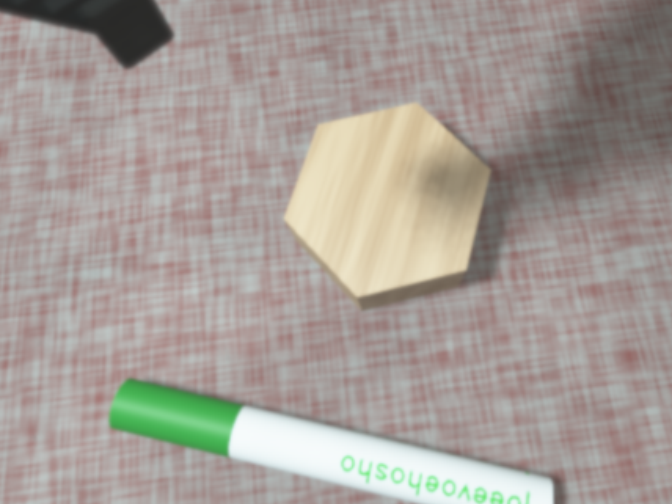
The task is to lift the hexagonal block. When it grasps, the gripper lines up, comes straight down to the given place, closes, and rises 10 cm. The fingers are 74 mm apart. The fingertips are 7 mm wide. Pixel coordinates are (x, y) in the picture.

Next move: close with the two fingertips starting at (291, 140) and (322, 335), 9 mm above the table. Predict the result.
It slips out as the fingers close.
